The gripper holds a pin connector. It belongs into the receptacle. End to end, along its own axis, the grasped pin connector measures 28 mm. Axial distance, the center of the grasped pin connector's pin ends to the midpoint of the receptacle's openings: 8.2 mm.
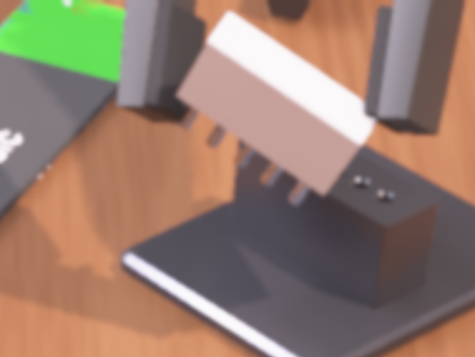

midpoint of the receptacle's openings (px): (337, 170)
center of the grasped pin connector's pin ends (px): (240, 161)
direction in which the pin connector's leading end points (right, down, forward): [-0.15, 0.29, 0.94]
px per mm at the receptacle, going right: 6.5
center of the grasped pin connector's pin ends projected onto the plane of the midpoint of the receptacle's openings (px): (235, 207)
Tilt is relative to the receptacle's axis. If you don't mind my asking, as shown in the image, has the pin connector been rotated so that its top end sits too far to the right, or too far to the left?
Its top end sits 14° too far to the right.
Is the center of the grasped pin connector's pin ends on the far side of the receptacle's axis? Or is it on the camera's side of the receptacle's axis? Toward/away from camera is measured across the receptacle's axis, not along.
camera's side
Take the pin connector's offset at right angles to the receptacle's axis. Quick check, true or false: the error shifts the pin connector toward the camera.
True
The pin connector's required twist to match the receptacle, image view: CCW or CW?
CW
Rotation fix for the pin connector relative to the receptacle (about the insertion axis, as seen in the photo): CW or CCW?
CW
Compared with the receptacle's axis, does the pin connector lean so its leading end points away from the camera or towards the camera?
away
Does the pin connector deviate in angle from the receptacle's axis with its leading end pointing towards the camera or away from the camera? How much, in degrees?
away, 31°
